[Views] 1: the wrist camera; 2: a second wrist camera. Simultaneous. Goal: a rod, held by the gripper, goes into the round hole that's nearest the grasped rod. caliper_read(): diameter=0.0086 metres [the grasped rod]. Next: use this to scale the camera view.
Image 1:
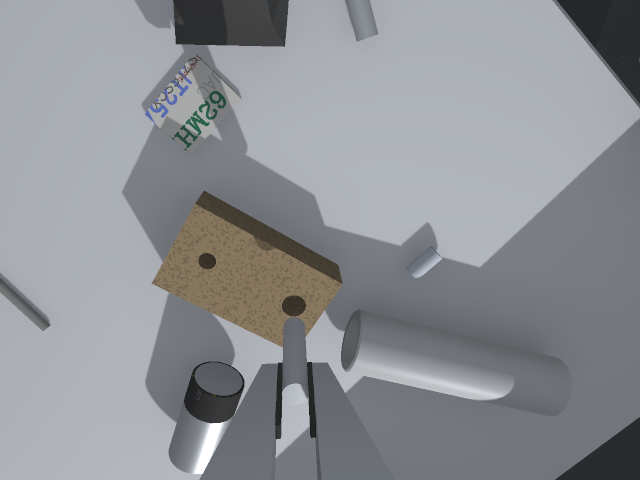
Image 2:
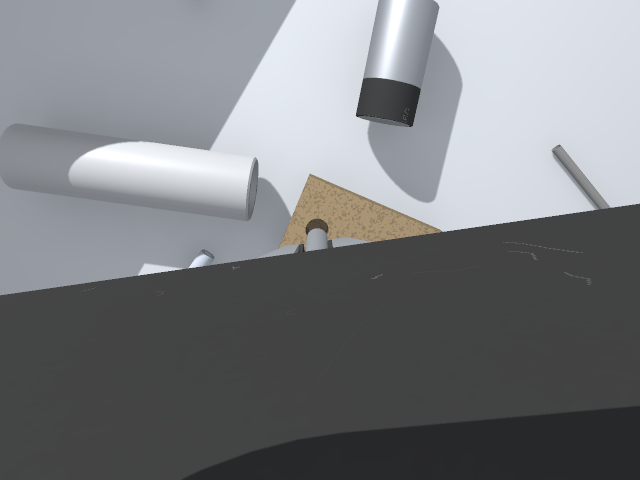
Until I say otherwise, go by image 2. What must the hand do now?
It's lined up and straight, so slide it straight in.
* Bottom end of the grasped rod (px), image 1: [294, 326]
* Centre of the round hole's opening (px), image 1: [293, 305]
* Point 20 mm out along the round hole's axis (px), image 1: [294, 330]
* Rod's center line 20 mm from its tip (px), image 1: [294, 356]
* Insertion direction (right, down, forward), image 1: [-0.05, -0.38, 0.92]
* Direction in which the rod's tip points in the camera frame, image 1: [-0.05, -0.38, 0.92]
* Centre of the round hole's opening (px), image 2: [317, 230]
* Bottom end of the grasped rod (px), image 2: [317, 238]
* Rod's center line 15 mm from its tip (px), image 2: [317, 245]
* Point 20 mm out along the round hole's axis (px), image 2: [317, 238]
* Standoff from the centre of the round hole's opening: 17.9 mm
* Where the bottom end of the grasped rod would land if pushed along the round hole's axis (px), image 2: [317, 231]
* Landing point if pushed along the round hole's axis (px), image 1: [294, 304]
